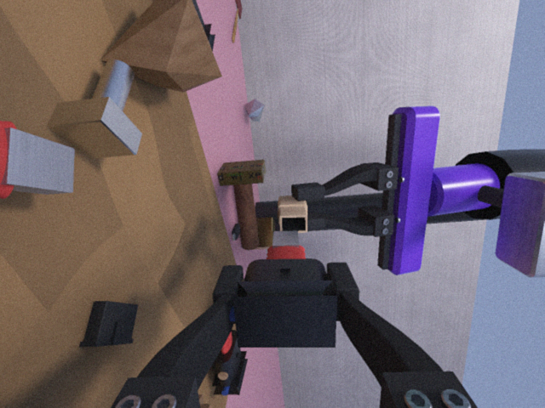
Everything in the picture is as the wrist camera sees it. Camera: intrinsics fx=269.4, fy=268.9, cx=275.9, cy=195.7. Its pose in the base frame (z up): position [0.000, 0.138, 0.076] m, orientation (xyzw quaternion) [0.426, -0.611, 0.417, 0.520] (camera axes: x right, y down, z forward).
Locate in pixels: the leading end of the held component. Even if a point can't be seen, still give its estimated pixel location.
(286, 237)
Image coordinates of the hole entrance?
(293, 224)
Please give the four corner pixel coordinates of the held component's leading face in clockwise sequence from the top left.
(274, 231), (297, 230), (297, 243), (275, 243)
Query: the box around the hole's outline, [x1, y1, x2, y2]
[281, 217, 305, 231]
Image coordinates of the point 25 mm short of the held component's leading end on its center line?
(285, 257)
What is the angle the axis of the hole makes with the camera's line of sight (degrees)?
23
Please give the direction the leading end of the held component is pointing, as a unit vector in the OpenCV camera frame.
[0.04, -0.29, 0.96]
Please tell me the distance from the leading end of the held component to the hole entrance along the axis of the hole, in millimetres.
5.1
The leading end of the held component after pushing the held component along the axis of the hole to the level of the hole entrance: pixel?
(286, 234)
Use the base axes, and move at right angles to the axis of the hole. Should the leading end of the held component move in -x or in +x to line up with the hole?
+x
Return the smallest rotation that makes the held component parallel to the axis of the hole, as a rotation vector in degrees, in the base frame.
[1, 0, 0]
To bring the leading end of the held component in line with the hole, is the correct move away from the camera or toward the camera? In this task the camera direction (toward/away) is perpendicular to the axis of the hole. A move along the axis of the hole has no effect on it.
Toward
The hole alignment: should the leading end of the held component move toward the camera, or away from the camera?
Toward
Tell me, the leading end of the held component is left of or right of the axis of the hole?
Left
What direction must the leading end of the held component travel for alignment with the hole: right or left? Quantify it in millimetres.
5.5 mm right
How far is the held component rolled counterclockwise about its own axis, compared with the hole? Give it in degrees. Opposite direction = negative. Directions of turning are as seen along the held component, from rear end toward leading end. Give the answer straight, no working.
0
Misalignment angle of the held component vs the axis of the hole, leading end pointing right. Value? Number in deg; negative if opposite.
1
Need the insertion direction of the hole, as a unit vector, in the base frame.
[0.00, -1.00, -0.06]
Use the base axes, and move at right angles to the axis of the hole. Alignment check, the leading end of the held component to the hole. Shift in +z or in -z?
+z
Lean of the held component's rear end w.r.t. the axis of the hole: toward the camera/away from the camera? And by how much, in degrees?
0°
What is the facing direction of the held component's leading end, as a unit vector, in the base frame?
[0.01, -1.00, -0.05]
